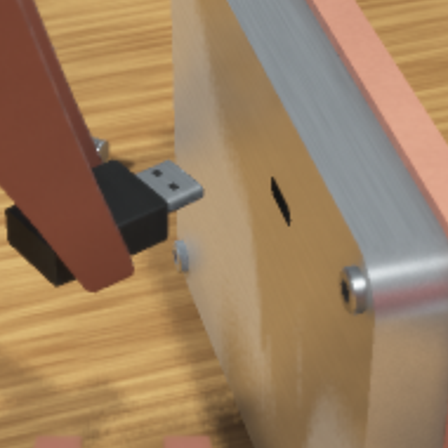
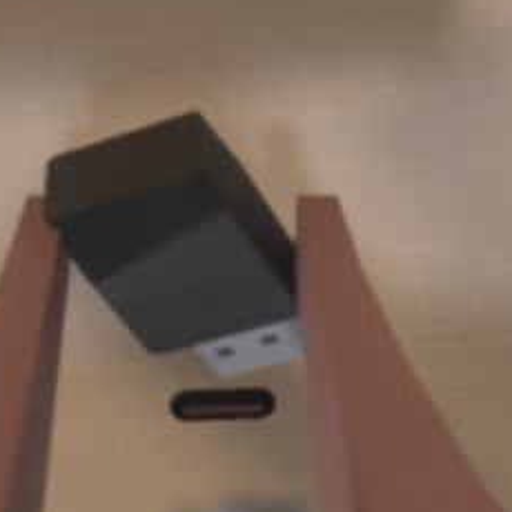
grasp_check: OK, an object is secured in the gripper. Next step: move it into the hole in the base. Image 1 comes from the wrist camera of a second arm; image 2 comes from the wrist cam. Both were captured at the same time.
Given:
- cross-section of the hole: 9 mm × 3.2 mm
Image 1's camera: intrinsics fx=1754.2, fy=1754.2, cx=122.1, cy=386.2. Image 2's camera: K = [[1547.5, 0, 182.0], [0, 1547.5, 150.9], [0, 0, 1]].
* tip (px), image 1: (186, 178)
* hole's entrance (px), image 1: (280, 201)
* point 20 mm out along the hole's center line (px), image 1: (132, 227)
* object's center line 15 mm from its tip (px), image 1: (91, 220)
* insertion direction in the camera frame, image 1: [0.97, -0.18, 0.14]
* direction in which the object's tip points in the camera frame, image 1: [0.82, -0.41, 0.41]
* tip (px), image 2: (263, 355)
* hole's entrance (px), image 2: (222, 404)
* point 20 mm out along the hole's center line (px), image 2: (213, 252)
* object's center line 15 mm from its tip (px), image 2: (180, 243)
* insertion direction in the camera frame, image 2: [0.05, 0.68, 0.73]
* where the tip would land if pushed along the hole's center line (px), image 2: (266, 440)
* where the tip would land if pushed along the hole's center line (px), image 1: (273, 163)
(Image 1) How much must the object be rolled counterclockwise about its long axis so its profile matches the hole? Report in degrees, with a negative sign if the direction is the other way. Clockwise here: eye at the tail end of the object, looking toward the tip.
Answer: 1
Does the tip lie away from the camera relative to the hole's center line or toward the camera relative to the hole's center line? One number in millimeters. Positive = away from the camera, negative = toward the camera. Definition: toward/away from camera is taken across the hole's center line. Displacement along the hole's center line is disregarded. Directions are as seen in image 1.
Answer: 0.5
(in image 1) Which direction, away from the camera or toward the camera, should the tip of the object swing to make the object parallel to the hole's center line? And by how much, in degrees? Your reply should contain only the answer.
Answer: toward, 18 degrees
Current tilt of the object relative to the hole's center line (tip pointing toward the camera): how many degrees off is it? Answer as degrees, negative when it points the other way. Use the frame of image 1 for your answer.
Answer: -18
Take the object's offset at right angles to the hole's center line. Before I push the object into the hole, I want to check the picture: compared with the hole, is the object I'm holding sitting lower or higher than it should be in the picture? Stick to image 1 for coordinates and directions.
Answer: higher
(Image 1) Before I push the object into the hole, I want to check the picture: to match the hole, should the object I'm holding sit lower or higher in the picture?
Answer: lower
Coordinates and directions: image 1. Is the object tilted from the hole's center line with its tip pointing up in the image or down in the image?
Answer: up
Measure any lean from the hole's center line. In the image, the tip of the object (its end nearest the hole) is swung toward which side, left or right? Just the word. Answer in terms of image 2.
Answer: right
